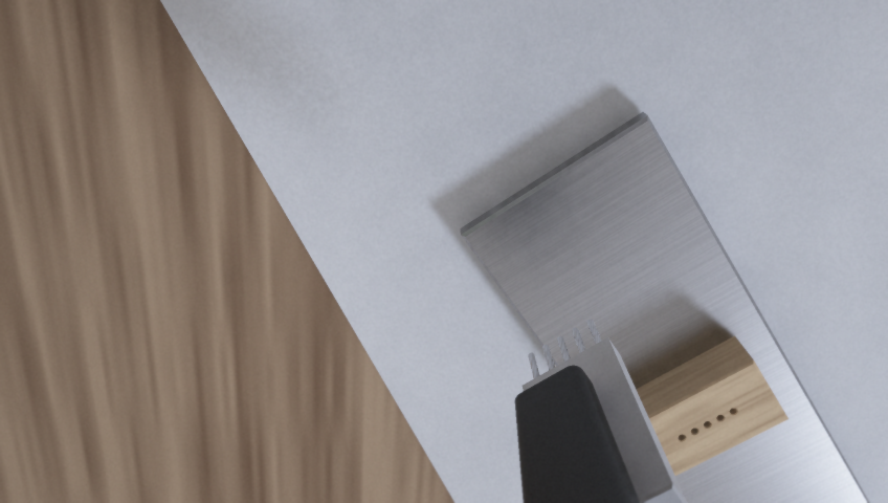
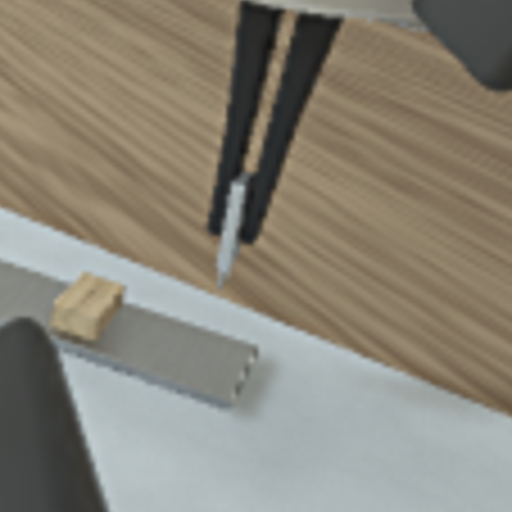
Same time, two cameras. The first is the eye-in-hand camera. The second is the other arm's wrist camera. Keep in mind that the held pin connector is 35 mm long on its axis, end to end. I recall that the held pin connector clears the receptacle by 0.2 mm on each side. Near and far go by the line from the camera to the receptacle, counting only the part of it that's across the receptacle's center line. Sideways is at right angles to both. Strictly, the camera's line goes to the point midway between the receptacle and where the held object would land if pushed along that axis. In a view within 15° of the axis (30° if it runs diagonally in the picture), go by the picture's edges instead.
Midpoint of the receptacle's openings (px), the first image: [707, 424]
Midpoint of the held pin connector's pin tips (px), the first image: [560, 338]
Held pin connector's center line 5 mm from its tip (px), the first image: [566, 358]
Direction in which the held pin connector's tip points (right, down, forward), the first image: [-0.03, -0.44, 0.90]
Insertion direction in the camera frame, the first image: [0.00, -0.39, 0.92]
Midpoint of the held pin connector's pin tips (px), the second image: [223, 283]
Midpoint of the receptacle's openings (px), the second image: [91, 293]
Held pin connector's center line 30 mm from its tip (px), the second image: [240, 193]
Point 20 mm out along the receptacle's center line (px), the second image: [102, 237]
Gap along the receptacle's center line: 12.0 mm
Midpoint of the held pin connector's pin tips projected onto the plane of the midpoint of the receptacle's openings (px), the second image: [214, 317]
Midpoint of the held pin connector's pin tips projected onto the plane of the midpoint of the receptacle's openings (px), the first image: [549, 301]
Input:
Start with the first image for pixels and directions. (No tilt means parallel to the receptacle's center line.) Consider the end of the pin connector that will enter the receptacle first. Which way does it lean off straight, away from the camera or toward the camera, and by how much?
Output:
Toward the camera, 3°
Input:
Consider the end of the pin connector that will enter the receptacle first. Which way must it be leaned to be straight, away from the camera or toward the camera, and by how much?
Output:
Away from the camera, 3°
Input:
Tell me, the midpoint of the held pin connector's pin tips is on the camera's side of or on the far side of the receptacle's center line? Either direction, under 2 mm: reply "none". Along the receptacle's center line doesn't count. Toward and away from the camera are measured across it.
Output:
Camera's side
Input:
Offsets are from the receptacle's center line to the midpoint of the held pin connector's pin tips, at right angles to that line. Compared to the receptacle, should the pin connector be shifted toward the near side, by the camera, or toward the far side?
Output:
Toward the far side, 35.4 mm.
